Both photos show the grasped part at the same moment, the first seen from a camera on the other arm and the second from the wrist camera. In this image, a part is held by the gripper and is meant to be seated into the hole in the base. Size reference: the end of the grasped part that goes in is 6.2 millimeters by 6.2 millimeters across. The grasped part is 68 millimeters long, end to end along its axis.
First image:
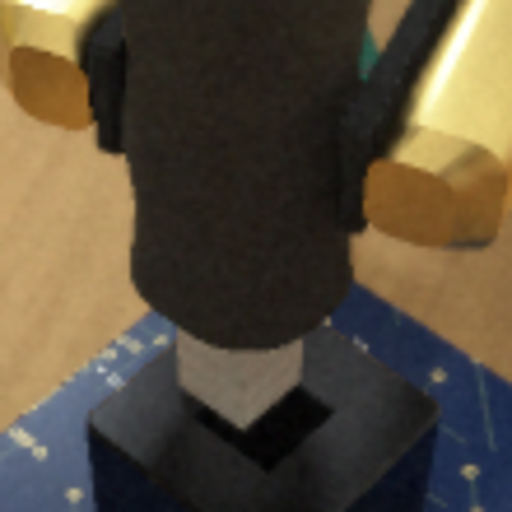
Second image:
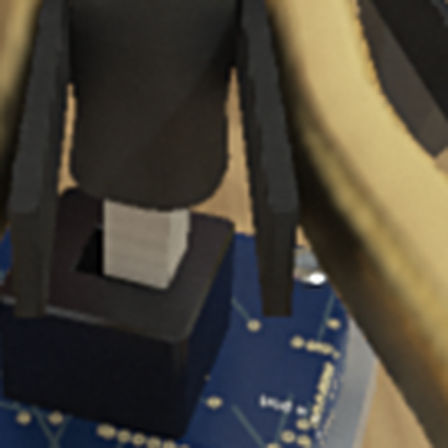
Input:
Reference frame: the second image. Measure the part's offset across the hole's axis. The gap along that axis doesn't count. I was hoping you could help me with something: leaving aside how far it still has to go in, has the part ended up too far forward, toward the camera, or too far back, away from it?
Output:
forward
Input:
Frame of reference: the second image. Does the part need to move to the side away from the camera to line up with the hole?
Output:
Yes
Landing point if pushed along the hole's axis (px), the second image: (145, 264)
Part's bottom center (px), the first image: (239, 384)
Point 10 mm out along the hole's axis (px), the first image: (267, 323)
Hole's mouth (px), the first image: (264, 413)
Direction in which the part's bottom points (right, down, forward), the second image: [-0.03, 0.84, 0.54]
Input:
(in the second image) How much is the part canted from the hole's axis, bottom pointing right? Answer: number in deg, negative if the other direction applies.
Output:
-1
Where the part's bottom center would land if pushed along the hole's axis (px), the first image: (239, 387)
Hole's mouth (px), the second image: (119, 254)
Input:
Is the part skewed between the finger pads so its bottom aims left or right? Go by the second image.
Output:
Left
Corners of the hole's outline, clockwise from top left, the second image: (98, 226), (165, 240), (142, 285), (72, 269)
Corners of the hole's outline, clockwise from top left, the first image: (194, 415), (260, 358), (333, 410), (268, 470)
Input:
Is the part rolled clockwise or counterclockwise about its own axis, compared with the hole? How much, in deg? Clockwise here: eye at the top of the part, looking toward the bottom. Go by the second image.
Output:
0°
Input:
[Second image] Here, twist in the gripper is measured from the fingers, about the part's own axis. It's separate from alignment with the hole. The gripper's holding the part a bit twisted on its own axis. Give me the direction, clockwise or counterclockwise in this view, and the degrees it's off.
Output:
Clockwise, 18°
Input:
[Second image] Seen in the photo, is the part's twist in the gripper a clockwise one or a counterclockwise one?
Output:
It's a clockwise twist.
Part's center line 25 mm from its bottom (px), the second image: (153, 39)
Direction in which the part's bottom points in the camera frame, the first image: [0.00, 0.66, 0.75]
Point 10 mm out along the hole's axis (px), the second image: (119, 170)
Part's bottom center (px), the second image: (145, 261)
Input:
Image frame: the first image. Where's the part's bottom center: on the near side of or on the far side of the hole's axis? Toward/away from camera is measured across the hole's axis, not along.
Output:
Far side
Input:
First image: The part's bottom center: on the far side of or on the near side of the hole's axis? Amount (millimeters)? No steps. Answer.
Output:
Far side, 2.2 mm
